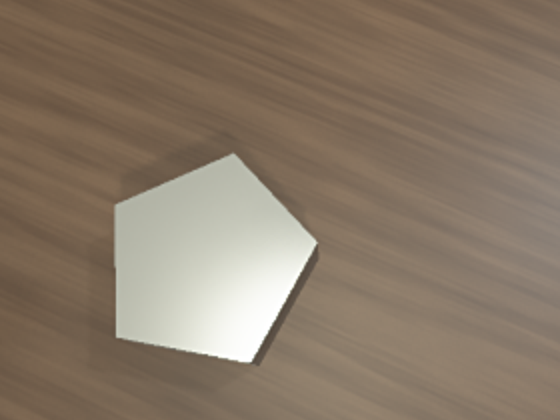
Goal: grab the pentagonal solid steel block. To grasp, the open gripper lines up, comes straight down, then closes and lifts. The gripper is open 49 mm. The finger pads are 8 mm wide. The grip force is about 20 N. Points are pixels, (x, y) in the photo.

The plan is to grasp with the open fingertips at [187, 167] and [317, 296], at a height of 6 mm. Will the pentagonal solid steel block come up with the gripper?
Yes
